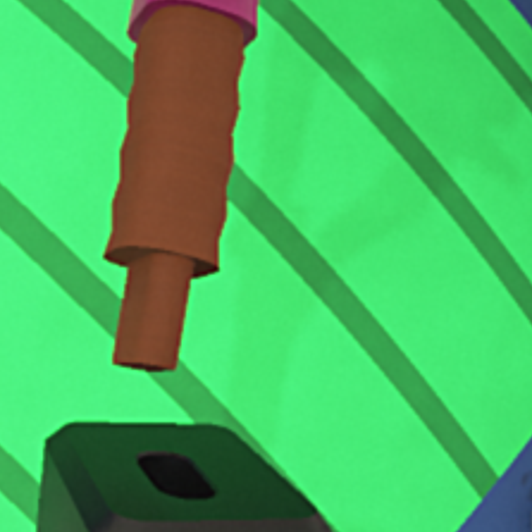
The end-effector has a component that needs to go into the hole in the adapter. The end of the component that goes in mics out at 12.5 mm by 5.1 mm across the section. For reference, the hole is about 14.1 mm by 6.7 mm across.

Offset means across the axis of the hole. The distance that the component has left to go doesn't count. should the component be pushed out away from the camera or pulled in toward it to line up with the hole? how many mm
pulled in toward the camera, 3 mm
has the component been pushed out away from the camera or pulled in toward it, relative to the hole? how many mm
pushed out away from the camera, 3 mm
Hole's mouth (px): [175, 473]
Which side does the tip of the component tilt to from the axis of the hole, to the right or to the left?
Left
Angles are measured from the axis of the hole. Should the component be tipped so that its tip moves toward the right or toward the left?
Its tip should move toward the right.
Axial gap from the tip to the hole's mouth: 1.1 cm
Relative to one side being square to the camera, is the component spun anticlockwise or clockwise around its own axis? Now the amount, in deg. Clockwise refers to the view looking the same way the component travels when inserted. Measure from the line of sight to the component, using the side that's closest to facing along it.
Anticlockwise, 18°
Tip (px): [142, 367]
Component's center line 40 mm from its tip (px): [189, 41]
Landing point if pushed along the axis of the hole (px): [131, 459]
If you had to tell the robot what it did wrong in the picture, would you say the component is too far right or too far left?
I'd say it's too far left.
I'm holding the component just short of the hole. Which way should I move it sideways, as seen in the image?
Right.
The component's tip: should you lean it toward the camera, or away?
away
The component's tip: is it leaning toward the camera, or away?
toward
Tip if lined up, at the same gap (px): [187, 378]
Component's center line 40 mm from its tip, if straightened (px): [165, 4]
